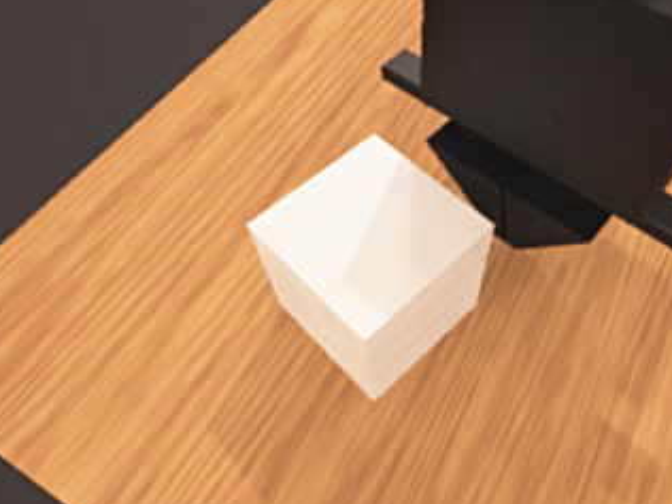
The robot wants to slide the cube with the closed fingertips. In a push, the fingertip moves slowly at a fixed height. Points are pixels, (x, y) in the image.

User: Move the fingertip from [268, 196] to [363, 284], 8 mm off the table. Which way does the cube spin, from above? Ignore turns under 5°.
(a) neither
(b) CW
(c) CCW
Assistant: a
